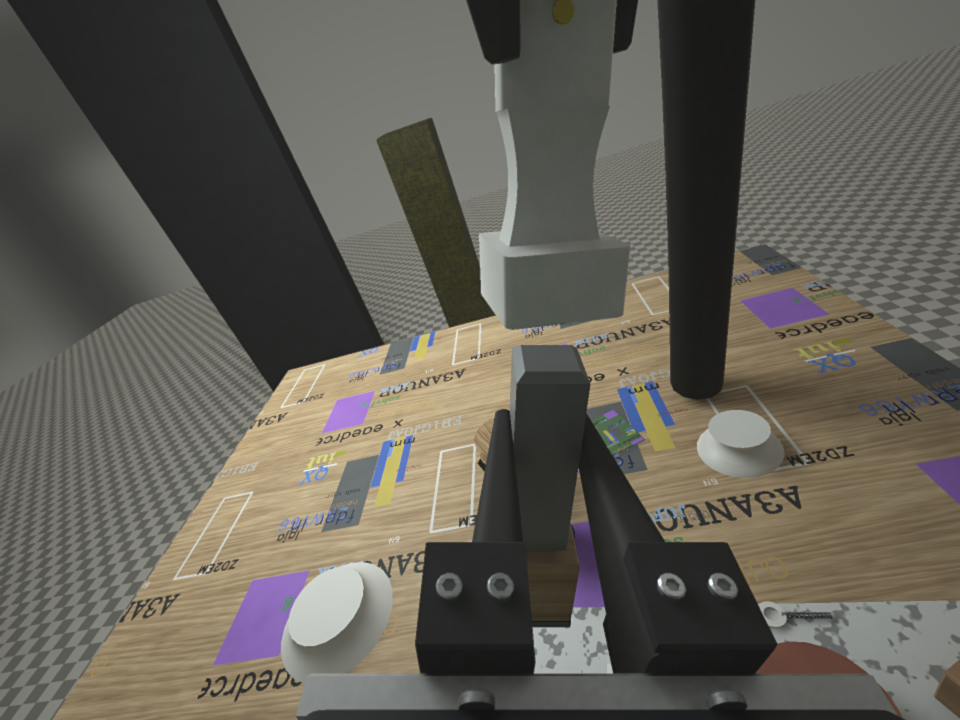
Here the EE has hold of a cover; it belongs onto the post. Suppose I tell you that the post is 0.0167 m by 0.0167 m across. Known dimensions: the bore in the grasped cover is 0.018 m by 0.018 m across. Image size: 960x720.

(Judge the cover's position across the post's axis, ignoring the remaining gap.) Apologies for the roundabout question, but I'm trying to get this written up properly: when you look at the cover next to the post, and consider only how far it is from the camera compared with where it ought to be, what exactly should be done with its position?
Move it farther from the camera
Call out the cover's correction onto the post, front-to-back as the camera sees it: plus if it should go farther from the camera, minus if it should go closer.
+2.1 mm
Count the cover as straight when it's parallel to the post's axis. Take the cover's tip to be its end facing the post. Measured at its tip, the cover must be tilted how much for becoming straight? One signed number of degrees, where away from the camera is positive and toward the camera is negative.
+4°
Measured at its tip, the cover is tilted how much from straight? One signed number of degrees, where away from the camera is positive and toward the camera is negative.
-4°
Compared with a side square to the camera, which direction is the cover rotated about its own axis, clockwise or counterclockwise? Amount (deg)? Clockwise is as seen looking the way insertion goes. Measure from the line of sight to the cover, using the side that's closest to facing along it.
20 degrees counterclockwise
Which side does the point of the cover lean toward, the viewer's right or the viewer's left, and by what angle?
The viewer's right, 3°
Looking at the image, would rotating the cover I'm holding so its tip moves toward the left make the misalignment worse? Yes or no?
No
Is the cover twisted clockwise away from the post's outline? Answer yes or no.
No
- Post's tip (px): (549, 357)
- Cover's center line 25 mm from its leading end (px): (550, 182)
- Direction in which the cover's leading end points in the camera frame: [0.04, 0.90, 0.44]
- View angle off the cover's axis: 71 degrees
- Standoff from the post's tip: 14.6 mm
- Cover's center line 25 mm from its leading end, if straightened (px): (556, 183)
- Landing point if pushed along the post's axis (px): (542, 361)
